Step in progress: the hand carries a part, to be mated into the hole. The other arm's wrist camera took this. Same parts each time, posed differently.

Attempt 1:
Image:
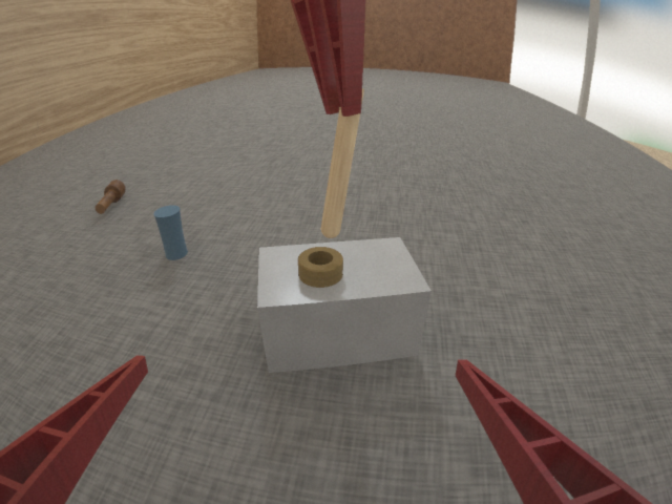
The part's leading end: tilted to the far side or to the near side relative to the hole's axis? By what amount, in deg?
near side, 9°
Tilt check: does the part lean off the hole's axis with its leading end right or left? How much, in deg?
left, 9°
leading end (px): (329, 237)
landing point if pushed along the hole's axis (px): (329, 254)
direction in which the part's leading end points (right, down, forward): [-0.16, 0.91, 0.38]
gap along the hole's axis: 6 mm

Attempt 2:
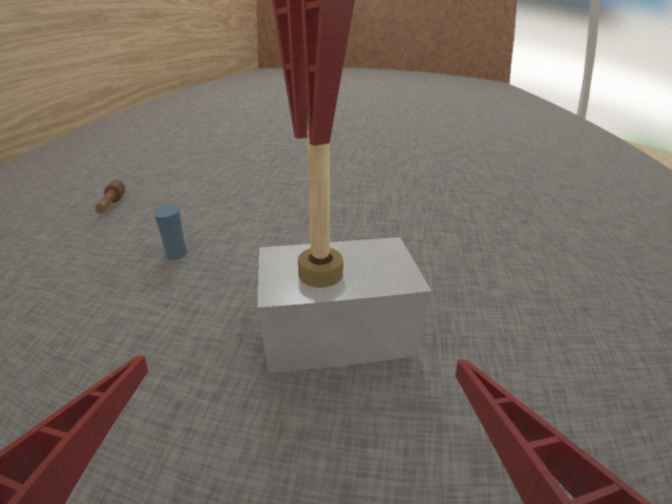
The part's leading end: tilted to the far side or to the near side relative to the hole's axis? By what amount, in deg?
0°
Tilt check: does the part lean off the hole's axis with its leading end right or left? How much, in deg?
0°
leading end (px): (320, 257)
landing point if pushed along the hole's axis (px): (320, 257)
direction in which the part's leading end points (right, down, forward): [-0.01, 0.85, 0.53]
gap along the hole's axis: 0 mm

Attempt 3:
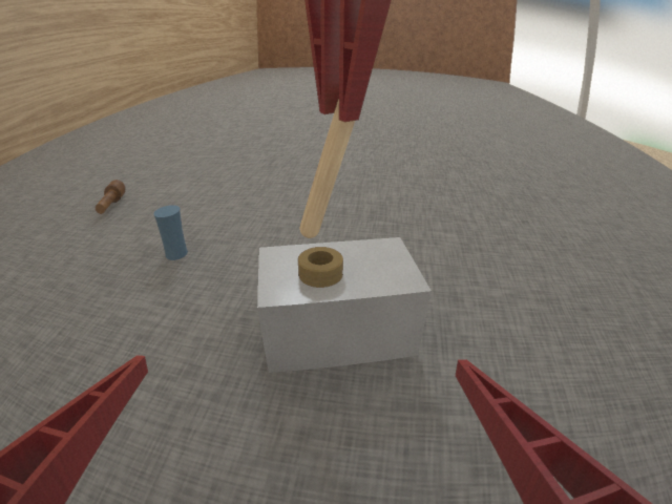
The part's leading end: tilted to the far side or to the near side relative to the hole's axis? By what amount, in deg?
near side, 2°
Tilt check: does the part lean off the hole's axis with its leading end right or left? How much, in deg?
left, 17°
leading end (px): (307, 236)
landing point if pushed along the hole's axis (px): (308, 257)
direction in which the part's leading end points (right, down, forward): [-0.29, 0.83, 0.47]
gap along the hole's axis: 8 mm

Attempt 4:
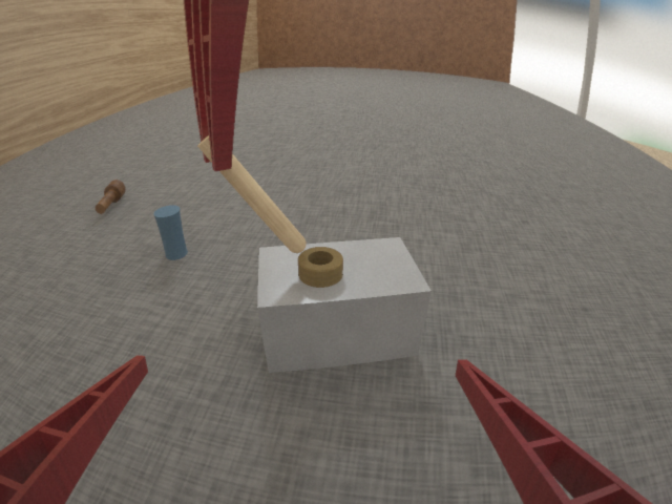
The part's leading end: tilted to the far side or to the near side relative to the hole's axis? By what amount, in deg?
far side, 3°
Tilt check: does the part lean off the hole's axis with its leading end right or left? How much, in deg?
right, 34°
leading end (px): (302, 250)
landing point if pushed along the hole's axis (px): (302, 253)
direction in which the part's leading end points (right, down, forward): [0.55, 0.66, 0.51]
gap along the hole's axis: 1 mm

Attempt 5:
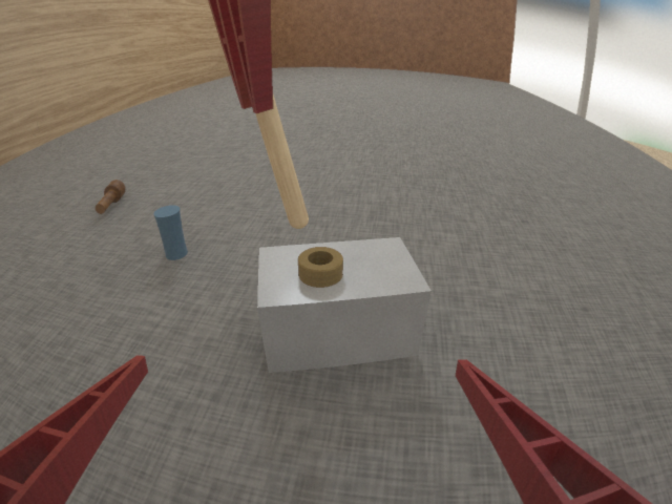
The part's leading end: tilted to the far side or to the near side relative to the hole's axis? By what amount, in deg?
near side, 1°
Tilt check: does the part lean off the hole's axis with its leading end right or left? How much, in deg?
right, 13°
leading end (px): (301, 227)
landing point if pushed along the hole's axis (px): (302, 256)
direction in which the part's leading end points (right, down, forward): [0.22, 0.83, 0.51]
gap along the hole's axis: 11 mm

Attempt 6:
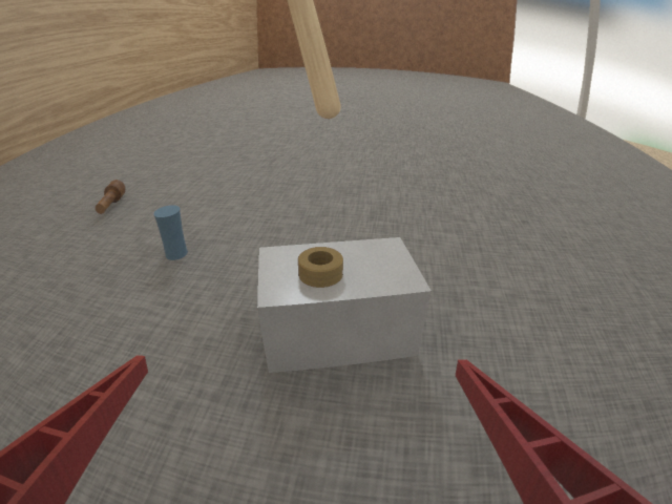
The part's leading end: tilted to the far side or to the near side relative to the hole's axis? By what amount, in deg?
near side, 14°
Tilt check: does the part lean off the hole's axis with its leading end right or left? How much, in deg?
right, 14°
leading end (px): (331, 118)
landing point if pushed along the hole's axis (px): (331, 273)
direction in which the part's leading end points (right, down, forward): [0.24, 0.92, 0.31]
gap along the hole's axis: 46 mm

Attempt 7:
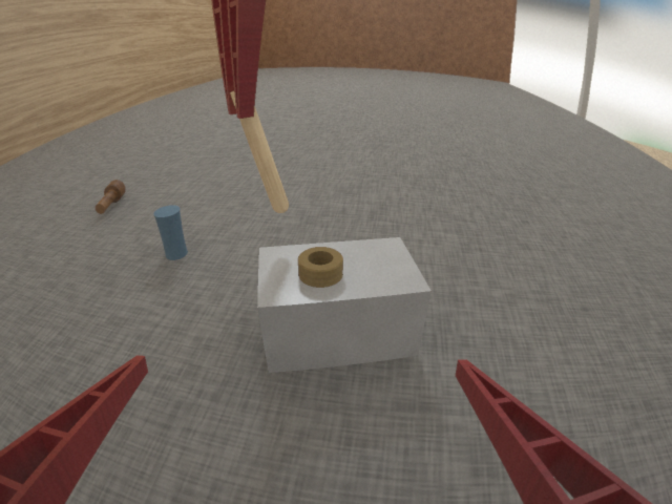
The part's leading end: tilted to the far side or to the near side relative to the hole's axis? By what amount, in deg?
far side, 2°
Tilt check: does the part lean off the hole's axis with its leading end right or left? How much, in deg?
right, 15°
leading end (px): (283, 211)
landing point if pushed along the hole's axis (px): (284, 225)
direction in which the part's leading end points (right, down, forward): [0.25, 0.79, 0.56]
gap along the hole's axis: 6 mm

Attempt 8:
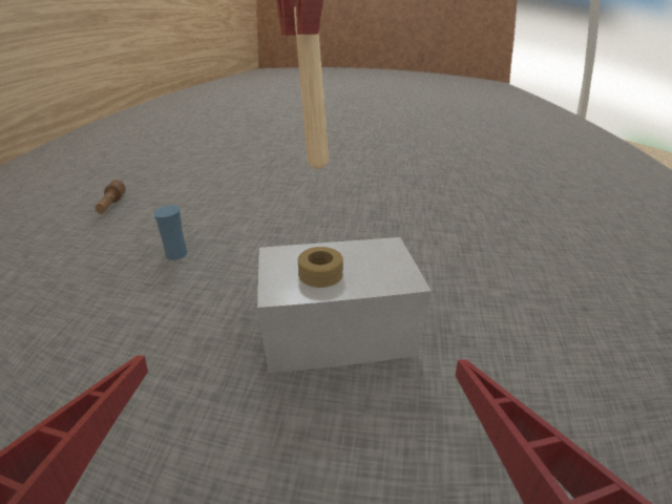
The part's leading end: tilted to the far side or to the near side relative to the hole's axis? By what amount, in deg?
near side, 7°
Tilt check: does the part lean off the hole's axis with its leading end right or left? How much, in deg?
right, 4°
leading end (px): (318, 168)
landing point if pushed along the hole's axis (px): (320, 254)
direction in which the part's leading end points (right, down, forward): [0.07, 0.90, 0.43]
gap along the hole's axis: 29 mm
